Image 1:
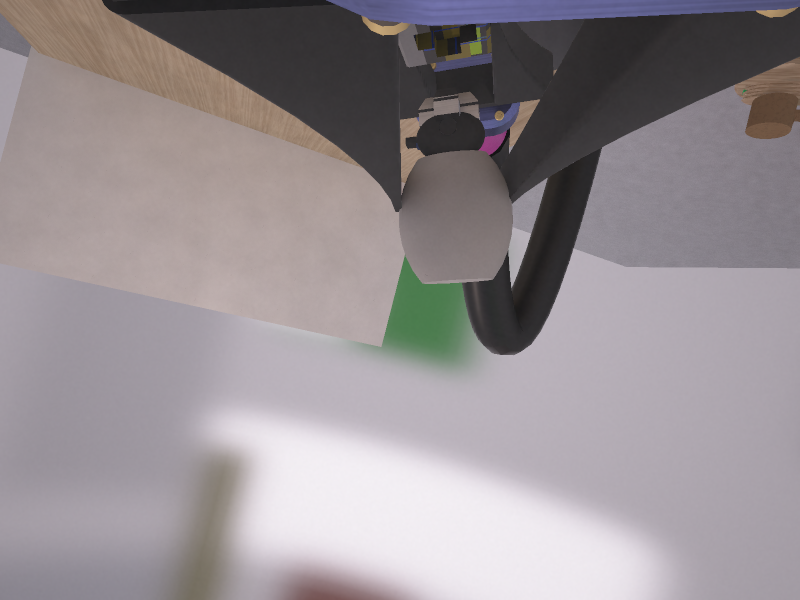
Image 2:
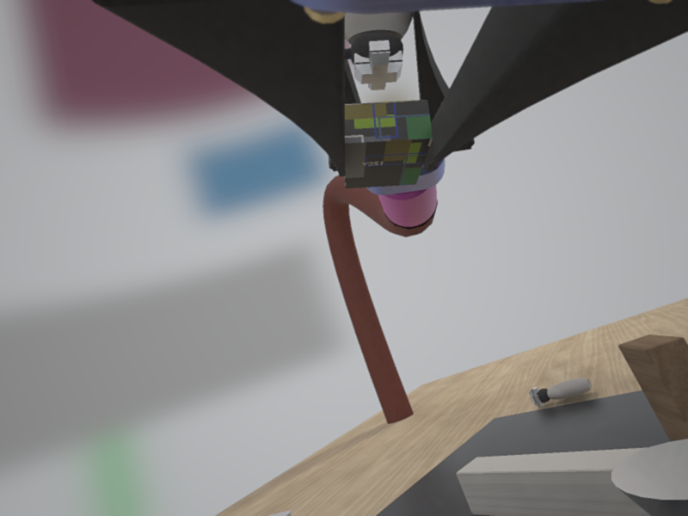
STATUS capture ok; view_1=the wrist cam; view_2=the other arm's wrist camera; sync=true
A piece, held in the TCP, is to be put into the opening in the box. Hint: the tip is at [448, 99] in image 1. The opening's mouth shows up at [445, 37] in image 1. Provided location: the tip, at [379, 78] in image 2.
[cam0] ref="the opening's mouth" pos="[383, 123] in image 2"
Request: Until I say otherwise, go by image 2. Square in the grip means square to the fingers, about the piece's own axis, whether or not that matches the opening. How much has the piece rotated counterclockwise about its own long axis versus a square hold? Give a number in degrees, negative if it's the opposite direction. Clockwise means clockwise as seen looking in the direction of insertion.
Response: +12

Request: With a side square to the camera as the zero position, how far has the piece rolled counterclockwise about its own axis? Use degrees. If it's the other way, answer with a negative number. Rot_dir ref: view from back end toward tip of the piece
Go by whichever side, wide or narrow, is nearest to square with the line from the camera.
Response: +8

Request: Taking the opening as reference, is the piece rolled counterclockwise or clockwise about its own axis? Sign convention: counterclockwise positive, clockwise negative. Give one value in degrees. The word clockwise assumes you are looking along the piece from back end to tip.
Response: 0

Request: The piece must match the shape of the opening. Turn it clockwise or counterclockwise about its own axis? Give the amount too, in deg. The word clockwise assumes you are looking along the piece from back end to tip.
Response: 0°

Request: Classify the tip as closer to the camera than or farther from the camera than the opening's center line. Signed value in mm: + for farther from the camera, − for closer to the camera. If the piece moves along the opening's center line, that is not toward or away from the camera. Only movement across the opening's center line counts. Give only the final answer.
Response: 0.0
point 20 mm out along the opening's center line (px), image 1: [448, 98]
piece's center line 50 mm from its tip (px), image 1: [456, 257]
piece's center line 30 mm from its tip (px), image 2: [373, 16]
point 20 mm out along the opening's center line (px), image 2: [379, 78]
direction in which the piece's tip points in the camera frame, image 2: [0.06, 0.96, -0.26]
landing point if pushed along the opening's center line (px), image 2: [383, 123]
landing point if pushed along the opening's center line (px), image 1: [445, 37]

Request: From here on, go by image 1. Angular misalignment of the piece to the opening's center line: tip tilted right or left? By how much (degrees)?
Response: 0°
